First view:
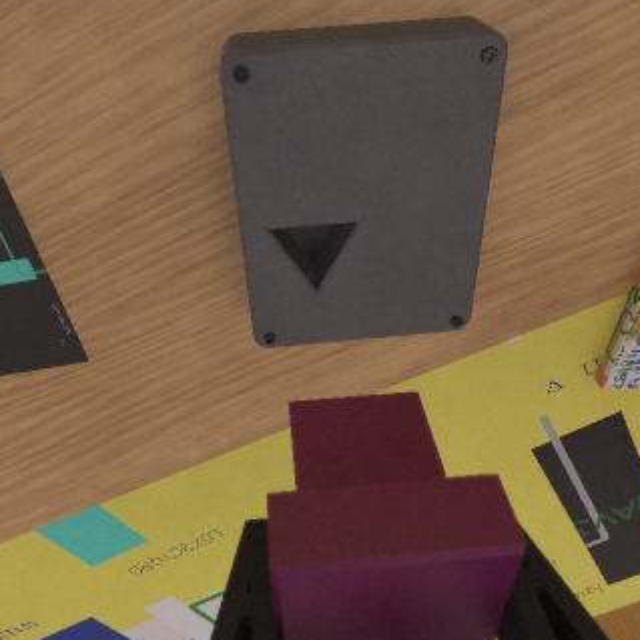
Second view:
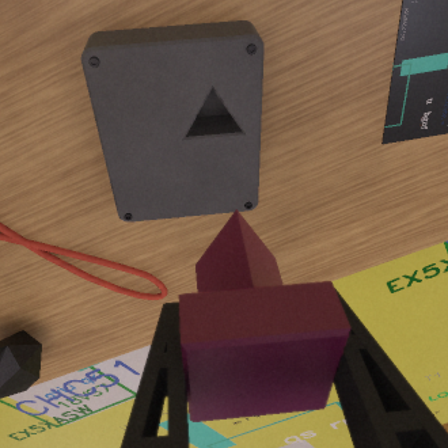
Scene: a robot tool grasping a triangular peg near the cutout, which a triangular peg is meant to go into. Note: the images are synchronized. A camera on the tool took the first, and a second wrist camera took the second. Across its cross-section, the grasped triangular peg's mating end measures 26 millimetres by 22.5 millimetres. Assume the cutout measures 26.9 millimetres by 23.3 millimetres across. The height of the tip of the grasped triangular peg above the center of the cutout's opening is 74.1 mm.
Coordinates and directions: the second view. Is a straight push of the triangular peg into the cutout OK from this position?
No. Shift the triangular peg 0.10 cm right and 0.15 cm towards the camera. Then push it straight in.
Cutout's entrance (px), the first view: [314, 250]
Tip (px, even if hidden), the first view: [352, 418]
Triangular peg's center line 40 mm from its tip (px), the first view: [388, 602]
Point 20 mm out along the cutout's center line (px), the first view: [321, 285]
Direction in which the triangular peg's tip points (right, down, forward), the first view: [-0.08, -0.60, 0.80]
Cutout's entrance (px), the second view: [213, 120]
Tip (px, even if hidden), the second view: [235, 242]
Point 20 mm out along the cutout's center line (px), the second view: [218, 144]
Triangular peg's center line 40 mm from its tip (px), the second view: [259, 366]
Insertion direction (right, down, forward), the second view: [-0.08, -0.60, 0.80]
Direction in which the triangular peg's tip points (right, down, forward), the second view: [-0.08, -0.60, 0.80]
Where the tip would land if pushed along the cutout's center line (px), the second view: [212, 124]
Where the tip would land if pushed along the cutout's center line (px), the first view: [317, 245]
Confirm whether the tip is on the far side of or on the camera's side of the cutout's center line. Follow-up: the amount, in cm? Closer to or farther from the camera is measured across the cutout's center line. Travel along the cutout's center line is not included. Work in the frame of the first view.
Camera's side, 0.15 cm
